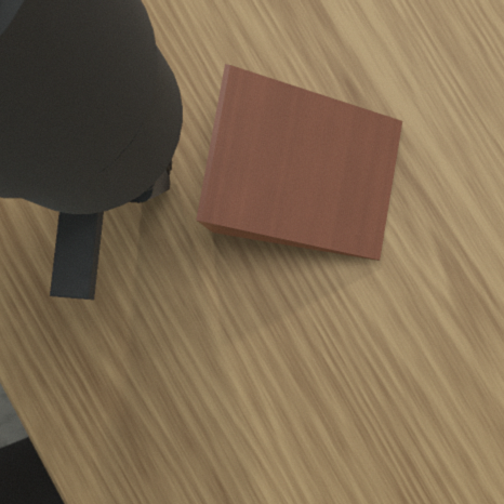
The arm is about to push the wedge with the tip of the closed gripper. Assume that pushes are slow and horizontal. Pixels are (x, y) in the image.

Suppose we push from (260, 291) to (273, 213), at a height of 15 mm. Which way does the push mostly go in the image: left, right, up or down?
up

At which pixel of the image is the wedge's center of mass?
(282, 166)

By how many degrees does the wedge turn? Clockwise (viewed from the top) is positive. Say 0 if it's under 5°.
0
